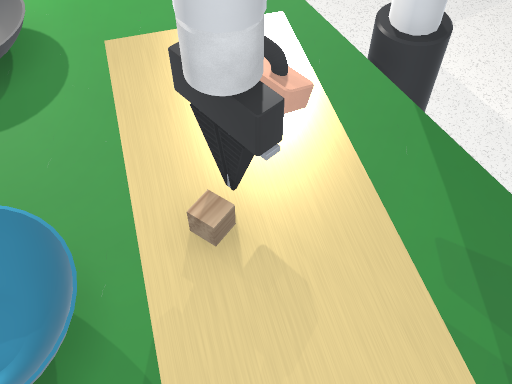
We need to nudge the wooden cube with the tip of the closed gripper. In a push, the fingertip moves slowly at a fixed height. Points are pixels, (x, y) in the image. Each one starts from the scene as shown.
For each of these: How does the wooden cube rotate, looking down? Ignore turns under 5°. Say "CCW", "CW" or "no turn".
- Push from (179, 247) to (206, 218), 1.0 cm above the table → CW
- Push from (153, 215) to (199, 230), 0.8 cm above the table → CCW
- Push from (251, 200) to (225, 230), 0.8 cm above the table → CW
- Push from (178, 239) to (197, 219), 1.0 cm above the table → CW
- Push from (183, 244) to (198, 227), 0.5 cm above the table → CW
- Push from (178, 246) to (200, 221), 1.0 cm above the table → CW
